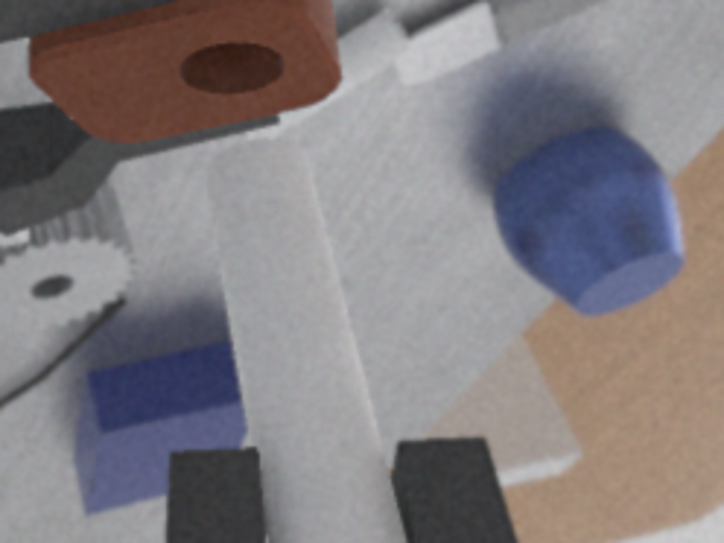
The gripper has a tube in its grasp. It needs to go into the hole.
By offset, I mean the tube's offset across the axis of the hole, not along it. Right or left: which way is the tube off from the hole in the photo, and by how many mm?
Right, 2.1 mm
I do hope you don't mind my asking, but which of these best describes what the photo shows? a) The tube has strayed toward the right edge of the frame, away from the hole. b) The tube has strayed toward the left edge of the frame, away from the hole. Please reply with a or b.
a
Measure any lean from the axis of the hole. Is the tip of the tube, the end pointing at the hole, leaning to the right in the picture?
No
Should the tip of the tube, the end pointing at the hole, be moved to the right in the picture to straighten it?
Yes
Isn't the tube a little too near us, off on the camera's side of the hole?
No
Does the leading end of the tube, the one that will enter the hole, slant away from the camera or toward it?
away
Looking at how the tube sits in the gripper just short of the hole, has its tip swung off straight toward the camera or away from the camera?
Its tip has swung 12° away from the camera.
